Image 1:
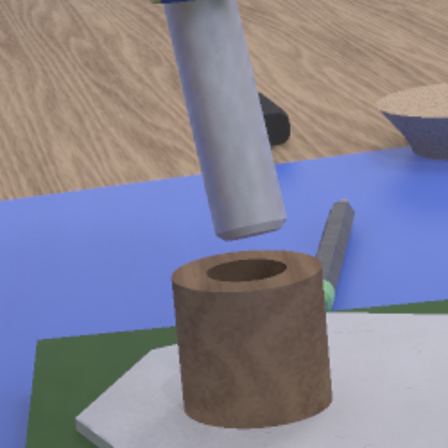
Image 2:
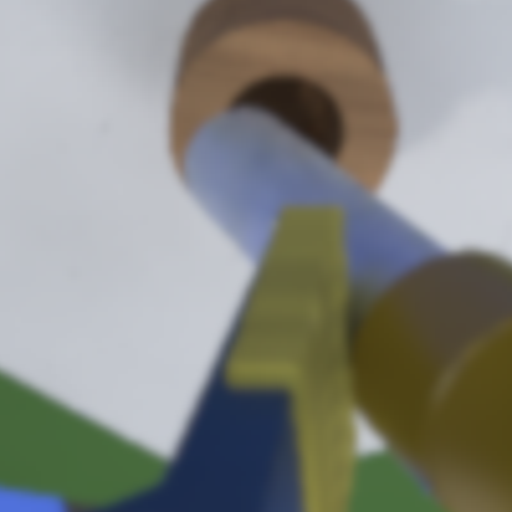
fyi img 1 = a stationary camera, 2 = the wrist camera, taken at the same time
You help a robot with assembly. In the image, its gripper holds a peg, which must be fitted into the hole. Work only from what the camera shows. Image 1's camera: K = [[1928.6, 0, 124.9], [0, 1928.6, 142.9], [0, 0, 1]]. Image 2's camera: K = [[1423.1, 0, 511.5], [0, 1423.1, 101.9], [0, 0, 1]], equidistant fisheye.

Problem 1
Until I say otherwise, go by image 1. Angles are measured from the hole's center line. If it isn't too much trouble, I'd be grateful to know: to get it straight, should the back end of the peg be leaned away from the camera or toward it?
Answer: Toward
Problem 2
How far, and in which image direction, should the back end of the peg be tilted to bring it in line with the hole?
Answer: 8° to the right
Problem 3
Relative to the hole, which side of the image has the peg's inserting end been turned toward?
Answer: Right
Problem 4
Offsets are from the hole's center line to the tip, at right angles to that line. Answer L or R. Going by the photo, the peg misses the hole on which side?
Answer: R
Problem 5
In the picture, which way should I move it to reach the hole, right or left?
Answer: left
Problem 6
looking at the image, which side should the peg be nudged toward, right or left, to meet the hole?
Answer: left
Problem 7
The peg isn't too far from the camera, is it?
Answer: No, it isn't.
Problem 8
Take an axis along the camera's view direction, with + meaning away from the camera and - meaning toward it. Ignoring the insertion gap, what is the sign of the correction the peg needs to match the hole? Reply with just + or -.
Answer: +
